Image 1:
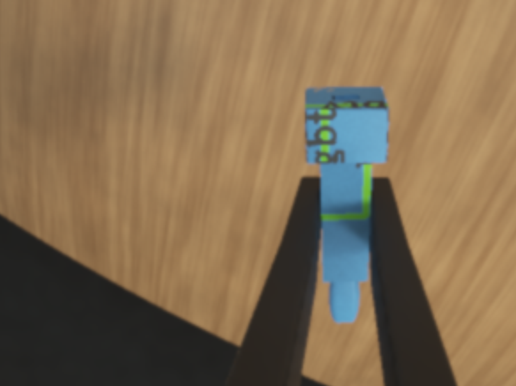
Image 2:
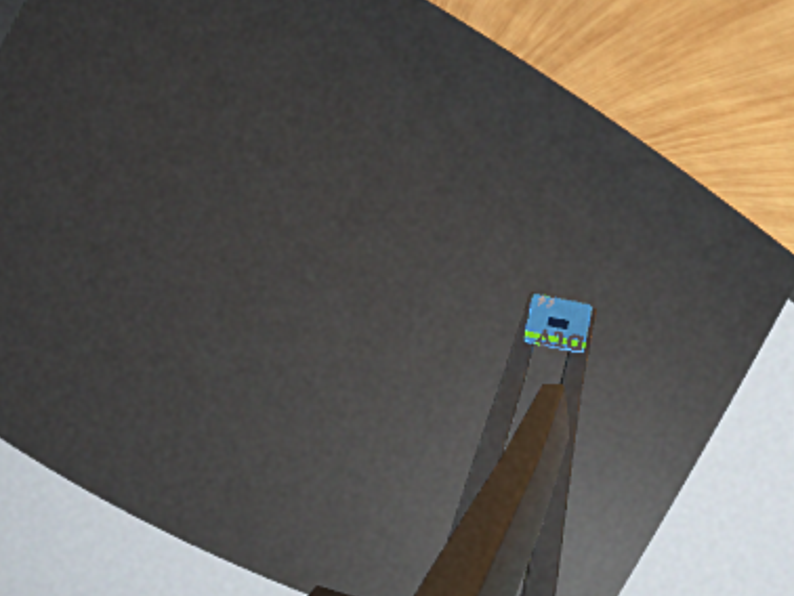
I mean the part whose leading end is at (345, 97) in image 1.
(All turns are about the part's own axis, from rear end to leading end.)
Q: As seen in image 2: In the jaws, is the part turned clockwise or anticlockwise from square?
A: Anticlockwise
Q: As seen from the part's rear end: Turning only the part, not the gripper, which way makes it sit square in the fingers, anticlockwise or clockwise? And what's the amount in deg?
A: Anticlockwise, 3 deg
